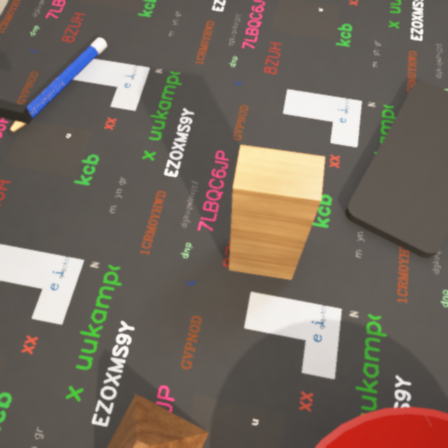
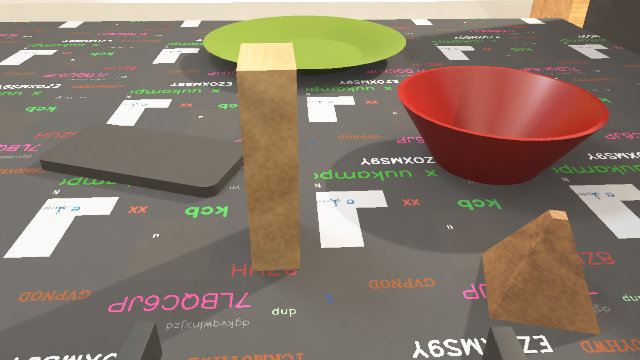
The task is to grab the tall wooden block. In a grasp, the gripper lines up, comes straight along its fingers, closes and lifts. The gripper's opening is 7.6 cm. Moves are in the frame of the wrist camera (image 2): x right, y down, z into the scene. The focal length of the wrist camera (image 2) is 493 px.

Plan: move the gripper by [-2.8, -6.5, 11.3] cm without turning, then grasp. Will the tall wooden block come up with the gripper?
No
